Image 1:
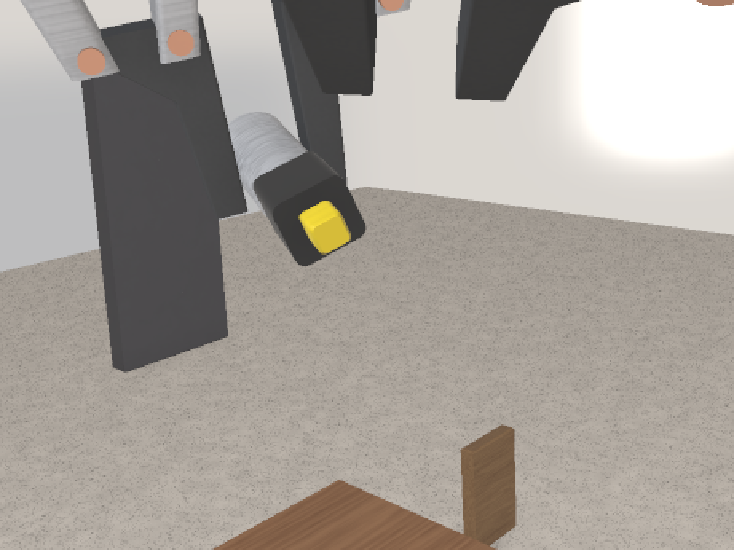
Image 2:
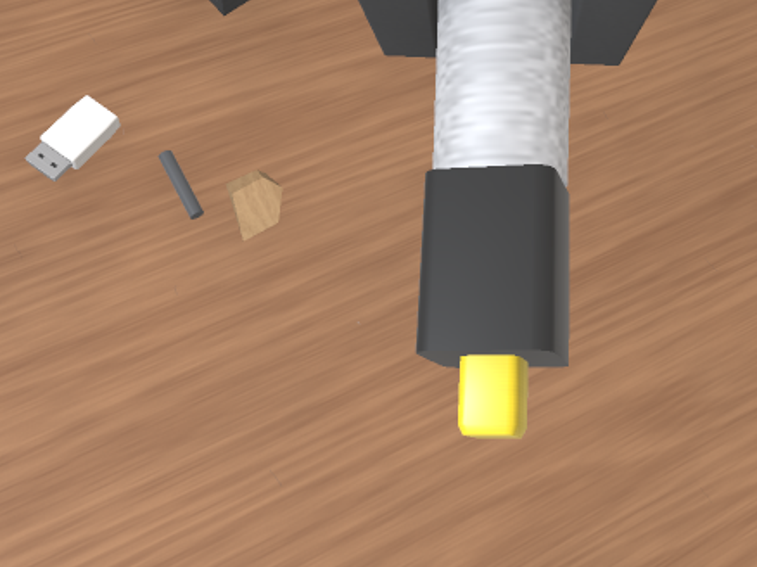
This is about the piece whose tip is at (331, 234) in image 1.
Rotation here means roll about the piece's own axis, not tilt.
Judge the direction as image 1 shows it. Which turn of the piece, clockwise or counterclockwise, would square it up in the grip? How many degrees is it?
clockwise, 13.5°
